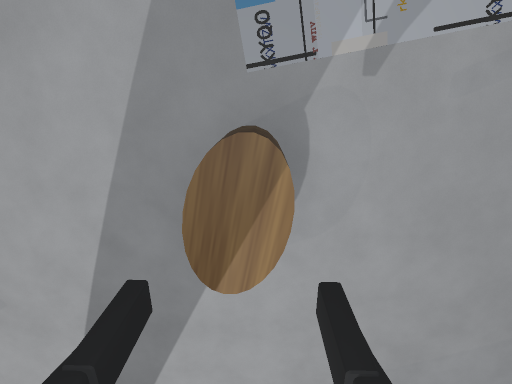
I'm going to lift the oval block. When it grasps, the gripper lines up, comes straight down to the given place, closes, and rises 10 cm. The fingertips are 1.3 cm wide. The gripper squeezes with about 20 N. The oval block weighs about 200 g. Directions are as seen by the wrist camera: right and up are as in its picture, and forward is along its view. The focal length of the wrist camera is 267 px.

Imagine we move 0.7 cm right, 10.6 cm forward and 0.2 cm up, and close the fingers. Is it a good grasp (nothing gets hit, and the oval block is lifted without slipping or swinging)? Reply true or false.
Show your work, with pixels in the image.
Open fingertips: (212, 240) and (294, 241)
Their height above the table: 2.7 cm
Way in: a finger hits the oval block at (198, 260).
Answer: false
